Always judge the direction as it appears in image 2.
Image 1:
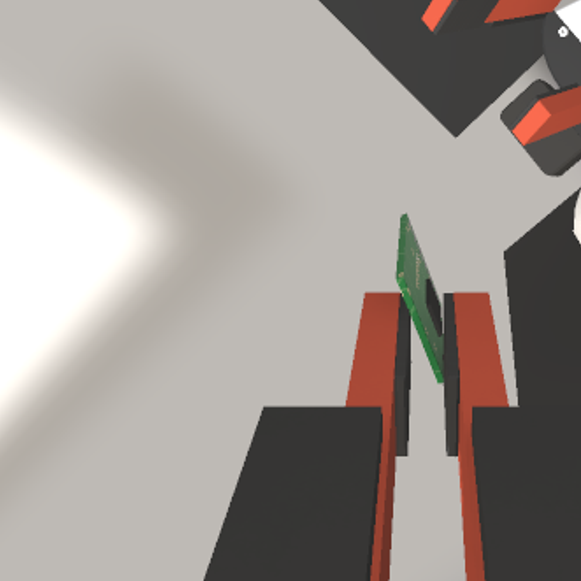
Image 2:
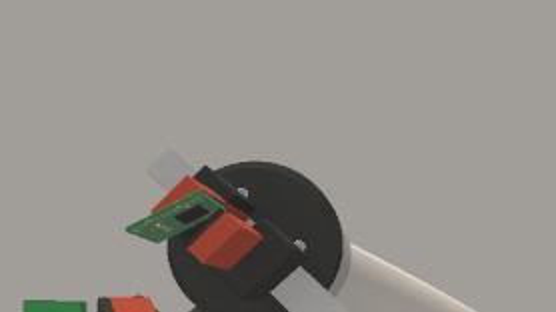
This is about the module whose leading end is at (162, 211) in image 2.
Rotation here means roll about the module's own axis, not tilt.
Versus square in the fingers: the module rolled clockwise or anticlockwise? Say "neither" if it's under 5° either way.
clockwise

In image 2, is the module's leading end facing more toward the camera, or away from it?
toward

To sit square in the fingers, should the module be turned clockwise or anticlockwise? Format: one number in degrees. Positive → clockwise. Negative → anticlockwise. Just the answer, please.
-18.9
